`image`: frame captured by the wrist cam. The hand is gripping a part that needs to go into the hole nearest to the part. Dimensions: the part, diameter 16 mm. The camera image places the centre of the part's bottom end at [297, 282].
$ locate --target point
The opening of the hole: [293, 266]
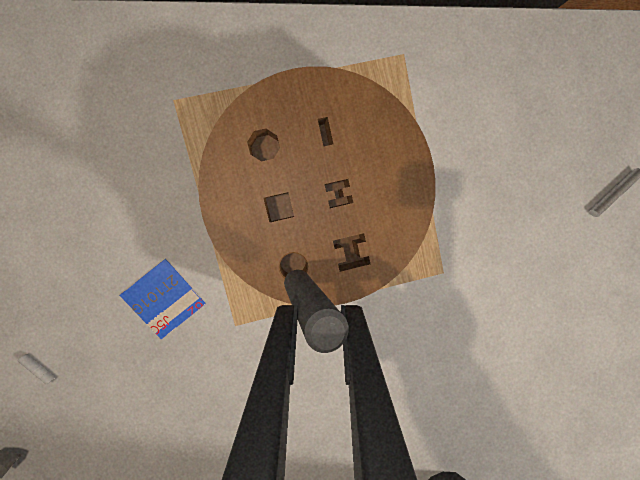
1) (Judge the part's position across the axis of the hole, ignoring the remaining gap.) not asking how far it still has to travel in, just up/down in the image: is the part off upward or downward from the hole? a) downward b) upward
a
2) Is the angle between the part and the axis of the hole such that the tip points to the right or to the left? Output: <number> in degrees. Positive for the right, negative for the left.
-6
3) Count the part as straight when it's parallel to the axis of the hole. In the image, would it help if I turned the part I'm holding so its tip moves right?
Yes
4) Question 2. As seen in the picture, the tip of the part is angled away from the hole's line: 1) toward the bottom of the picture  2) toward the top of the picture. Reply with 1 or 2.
1
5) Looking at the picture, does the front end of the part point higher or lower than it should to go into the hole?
lower
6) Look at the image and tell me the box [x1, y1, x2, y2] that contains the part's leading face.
[287, 272, 306, 291]
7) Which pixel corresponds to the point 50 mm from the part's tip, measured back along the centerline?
[311, 306]
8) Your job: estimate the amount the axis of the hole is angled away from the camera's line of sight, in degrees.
12°
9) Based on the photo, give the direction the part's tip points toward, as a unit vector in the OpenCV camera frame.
[-0.20, -0.07, 0.98]
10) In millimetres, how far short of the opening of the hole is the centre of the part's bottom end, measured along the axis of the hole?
Unclear from nearly end-on: about 21 to 43 mm. A side view would help.
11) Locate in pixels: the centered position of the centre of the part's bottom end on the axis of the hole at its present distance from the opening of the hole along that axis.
[293, 275]
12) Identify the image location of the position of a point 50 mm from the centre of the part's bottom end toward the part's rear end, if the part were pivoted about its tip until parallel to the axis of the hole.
[299, 310]
